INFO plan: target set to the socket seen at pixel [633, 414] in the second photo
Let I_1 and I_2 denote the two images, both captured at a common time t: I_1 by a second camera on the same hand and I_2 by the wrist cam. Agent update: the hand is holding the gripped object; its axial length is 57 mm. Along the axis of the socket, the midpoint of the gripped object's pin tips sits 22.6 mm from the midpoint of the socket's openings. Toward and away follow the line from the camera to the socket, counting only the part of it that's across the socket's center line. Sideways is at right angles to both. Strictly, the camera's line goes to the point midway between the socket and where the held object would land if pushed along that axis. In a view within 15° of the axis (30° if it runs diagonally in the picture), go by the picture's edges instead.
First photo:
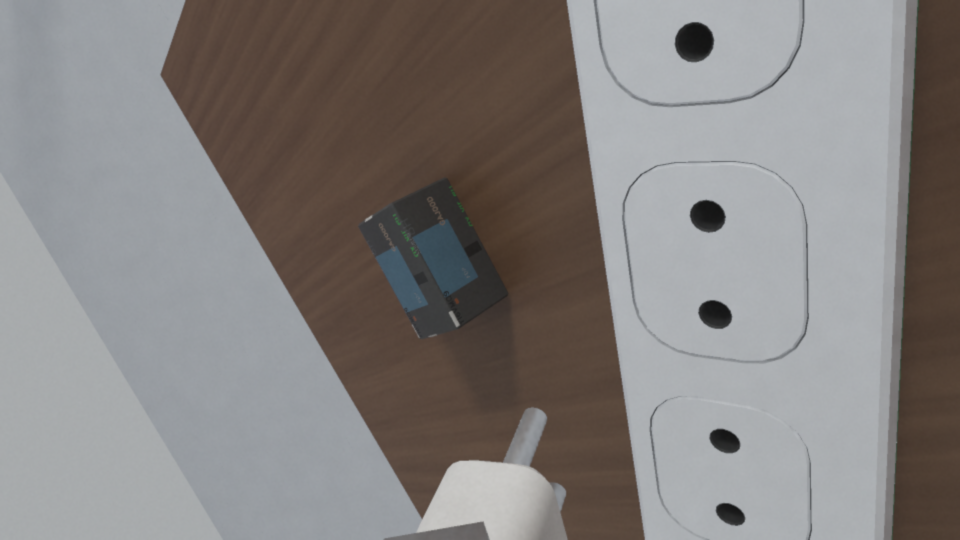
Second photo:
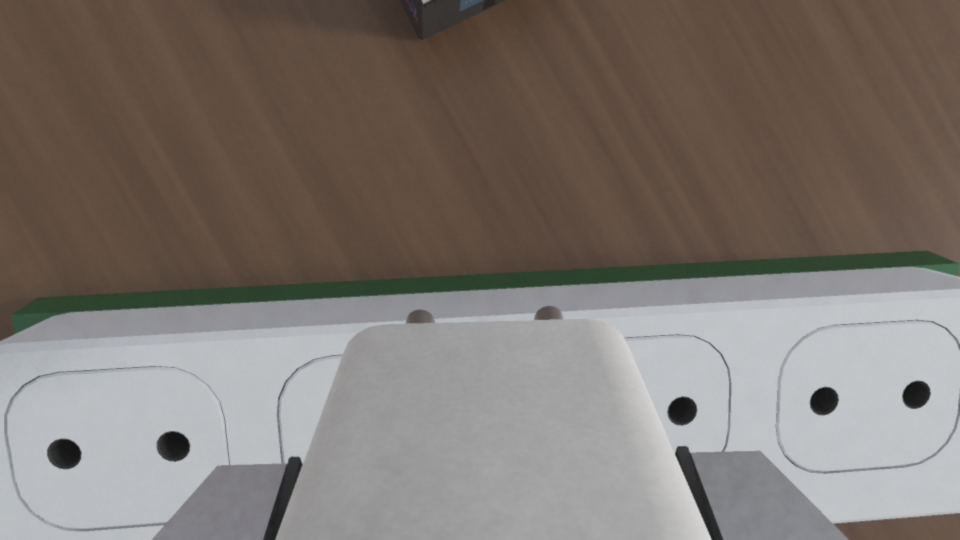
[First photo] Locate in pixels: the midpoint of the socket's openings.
(711, 267)

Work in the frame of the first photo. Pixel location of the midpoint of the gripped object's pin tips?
(546, 452)

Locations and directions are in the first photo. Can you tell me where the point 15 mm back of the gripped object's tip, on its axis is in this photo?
(523, 516)

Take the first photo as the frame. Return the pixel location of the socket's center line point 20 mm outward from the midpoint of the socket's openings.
(673, 325)

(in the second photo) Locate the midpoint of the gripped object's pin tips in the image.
(484, 319)

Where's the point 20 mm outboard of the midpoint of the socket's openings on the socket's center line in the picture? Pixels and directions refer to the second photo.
(670, 461)

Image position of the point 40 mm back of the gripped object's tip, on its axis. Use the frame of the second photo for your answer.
(489, 503)

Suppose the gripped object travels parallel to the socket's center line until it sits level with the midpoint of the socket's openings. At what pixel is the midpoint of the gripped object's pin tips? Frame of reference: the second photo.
(473, 288)

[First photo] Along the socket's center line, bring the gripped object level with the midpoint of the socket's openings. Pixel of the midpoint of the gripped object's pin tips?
(595, 385)

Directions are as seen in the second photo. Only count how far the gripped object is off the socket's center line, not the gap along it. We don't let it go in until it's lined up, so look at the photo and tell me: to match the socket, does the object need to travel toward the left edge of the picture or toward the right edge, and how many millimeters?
Toward the right edge, 31 mm

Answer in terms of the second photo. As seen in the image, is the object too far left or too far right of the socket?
Too far left

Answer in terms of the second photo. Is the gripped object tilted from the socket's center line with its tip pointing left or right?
right

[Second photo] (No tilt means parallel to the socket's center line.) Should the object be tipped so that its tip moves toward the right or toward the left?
Its tip should move toward the left.

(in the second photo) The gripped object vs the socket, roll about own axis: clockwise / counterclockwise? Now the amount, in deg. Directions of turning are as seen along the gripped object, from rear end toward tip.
0 degrees

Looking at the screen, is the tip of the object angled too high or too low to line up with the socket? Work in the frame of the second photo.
Too high

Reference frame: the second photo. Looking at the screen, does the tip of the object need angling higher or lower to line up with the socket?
Lower

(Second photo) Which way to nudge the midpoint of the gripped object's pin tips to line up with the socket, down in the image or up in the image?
down

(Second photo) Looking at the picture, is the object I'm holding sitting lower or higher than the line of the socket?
higher

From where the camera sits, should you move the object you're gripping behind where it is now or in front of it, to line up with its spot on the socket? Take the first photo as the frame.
In front

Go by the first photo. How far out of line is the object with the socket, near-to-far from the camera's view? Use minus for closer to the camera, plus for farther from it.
+39 mm
